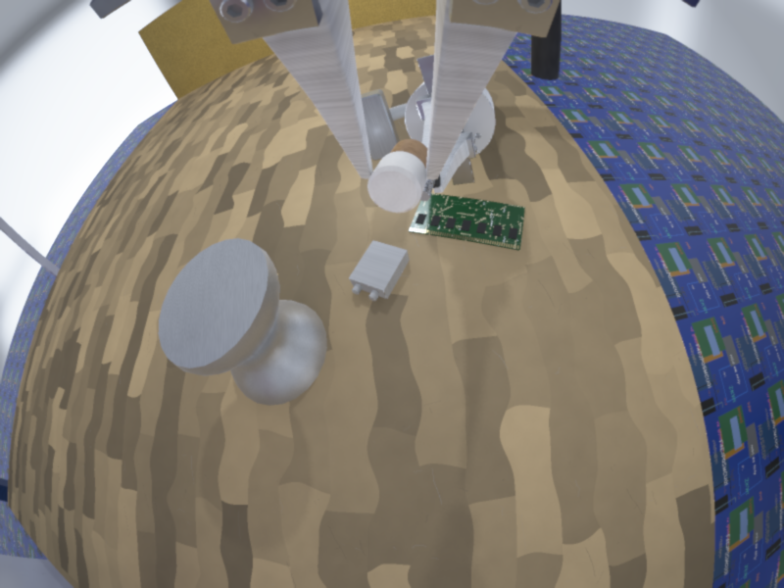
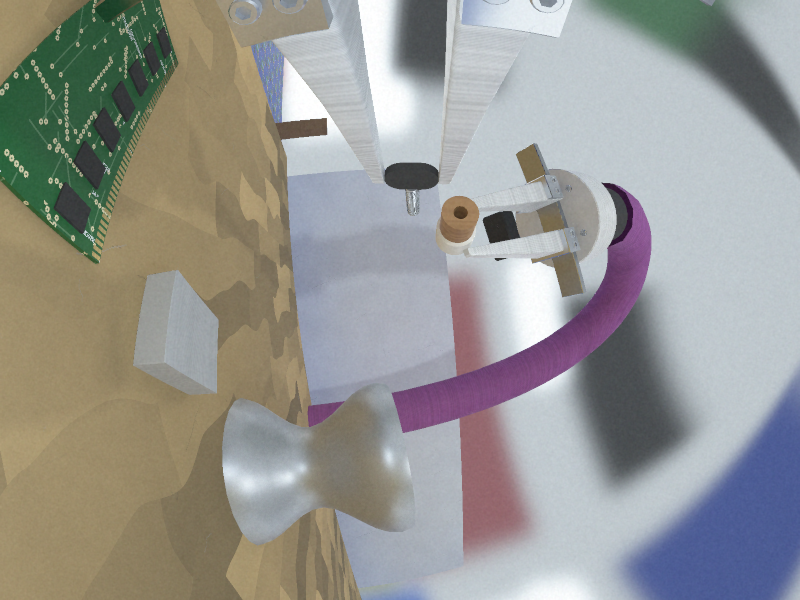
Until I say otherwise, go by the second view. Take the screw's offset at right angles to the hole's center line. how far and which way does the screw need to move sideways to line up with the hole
22.2 mm right
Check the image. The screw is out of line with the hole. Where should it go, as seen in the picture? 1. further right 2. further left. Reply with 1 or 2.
1
